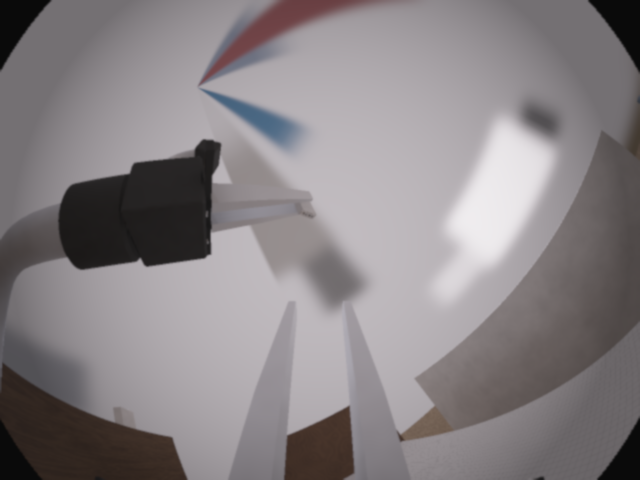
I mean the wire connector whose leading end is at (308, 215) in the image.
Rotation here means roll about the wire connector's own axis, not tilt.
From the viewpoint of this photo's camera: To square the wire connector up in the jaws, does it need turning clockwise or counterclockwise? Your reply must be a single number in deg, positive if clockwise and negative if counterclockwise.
-26.1
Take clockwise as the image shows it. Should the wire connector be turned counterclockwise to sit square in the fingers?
Yes
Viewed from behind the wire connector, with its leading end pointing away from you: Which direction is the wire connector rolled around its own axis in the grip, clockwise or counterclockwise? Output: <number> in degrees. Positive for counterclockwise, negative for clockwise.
+26.1
